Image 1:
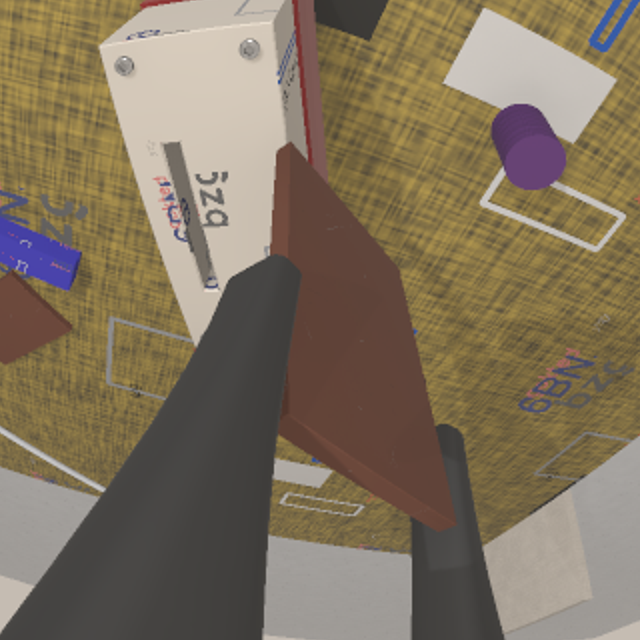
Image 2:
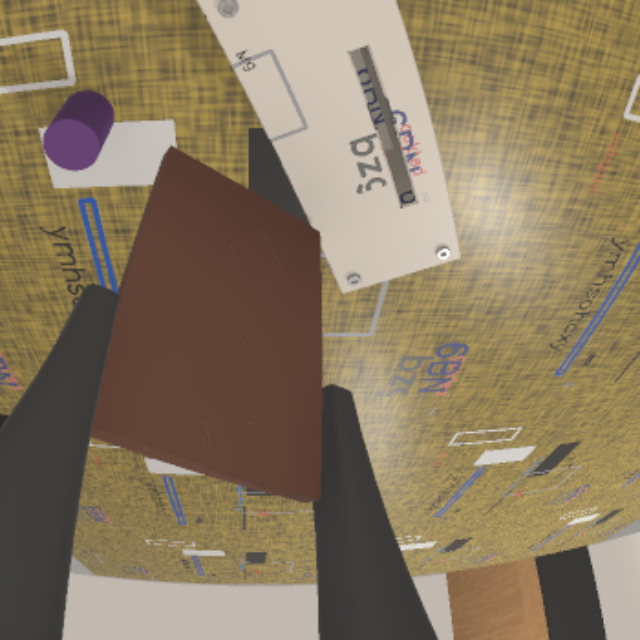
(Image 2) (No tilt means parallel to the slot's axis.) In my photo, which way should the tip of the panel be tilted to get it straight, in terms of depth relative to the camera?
Away from the camera
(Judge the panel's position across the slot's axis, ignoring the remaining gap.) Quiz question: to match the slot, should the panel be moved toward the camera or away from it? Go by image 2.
Toward it
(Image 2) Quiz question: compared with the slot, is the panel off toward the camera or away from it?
Away from it
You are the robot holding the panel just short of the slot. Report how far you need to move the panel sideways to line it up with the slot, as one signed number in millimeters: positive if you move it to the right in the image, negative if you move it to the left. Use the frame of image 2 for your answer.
+38.7 mm
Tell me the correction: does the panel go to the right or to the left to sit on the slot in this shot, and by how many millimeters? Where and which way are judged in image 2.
To the right, 38.7 millimeters
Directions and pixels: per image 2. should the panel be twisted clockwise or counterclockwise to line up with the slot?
clockwise
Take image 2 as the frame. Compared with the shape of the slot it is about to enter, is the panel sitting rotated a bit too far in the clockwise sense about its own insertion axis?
No
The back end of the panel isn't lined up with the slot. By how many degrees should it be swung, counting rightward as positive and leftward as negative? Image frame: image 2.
+5°
